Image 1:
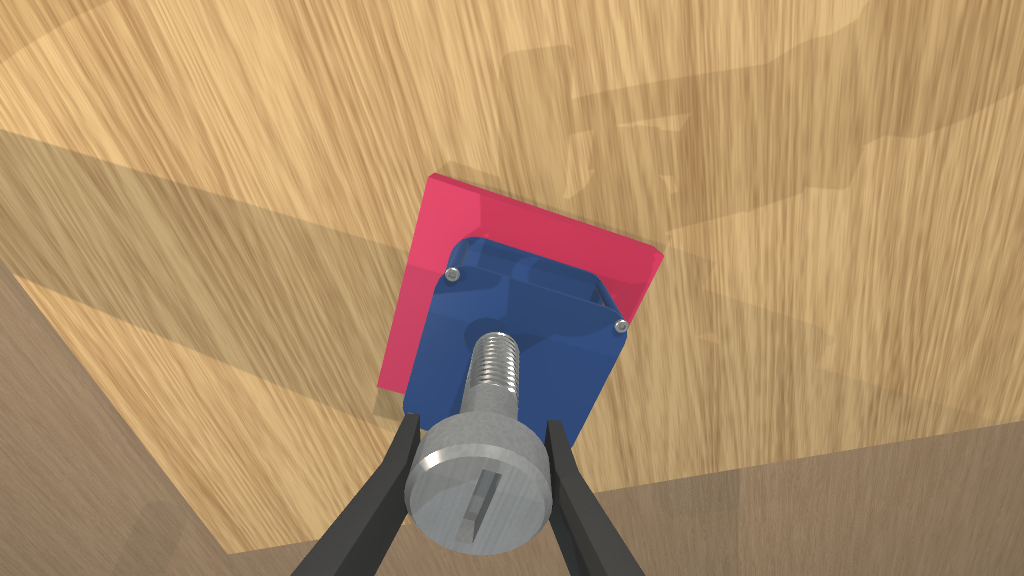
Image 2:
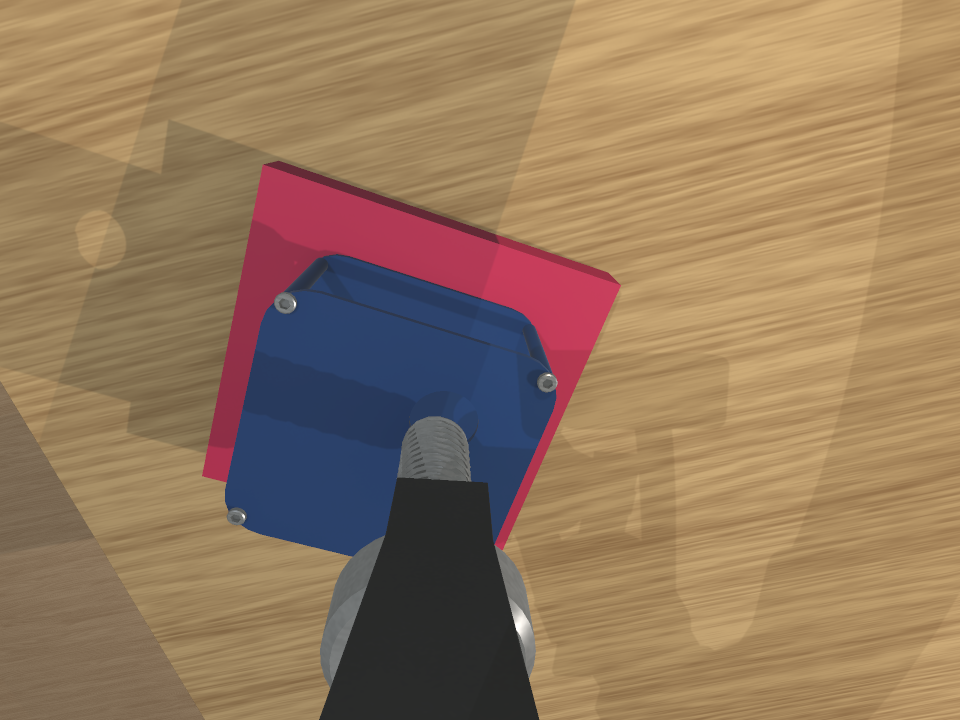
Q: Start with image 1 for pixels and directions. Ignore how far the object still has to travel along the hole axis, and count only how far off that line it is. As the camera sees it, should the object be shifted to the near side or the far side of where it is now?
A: the near side
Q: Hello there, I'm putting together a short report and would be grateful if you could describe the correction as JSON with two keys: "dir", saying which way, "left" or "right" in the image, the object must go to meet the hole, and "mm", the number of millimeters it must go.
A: {"dir": "left", "mm": 4.4}
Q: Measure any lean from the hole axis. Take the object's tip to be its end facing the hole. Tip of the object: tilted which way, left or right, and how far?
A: 1.9° to the right
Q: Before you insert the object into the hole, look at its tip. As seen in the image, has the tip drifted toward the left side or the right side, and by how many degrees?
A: The right side, 1.9 degrees
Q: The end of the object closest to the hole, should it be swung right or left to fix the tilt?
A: It should be swung left.
